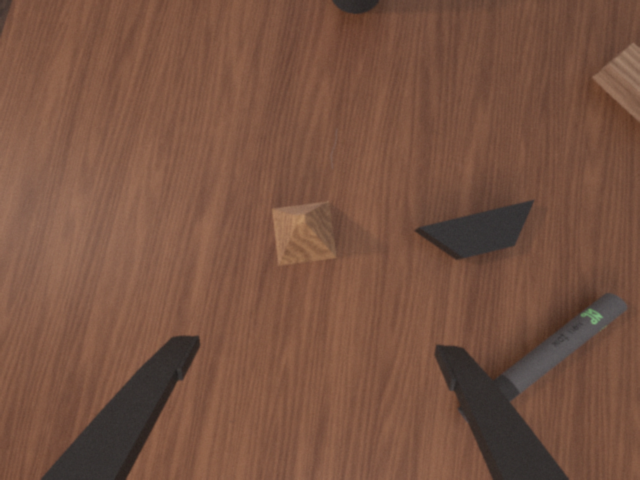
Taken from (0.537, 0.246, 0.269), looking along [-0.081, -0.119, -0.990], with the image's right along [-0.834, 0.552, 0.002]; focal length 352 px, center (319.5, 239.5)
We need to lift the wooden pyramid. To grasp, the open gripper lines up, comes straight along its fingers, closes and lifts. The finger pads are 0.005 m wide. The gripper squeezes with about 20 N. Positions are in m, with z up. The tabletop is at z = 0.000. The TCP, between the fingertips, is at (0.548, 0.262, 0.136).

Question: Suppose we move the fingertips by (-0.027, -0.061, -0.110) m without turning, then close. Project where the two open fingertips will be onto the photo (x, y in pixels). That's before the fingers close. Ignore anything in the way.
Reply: (241, 222) and (363, 226)

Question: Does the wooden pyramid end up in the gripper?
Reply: Yes

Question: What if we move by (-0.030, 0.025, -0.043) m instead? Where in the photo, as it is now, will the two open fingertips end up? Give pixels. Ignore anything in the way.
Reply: (309, 338) and (486, 344)

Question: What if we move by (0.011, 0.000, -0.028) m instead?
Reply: (200, 345) and (394, 352)

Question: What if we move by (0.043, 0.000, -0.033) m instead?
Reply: (142, 384) and (333, 392)
